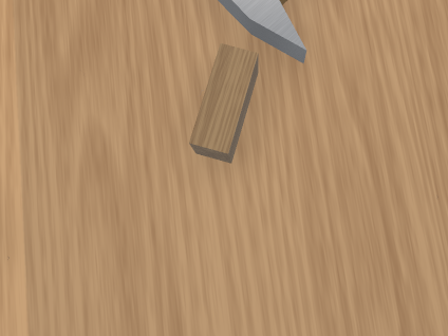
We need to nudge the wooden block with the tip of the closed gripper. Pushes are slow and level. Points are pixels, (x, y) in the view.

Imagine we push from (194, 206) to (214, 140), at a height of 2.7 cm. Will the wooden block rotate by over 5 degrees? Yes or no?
No
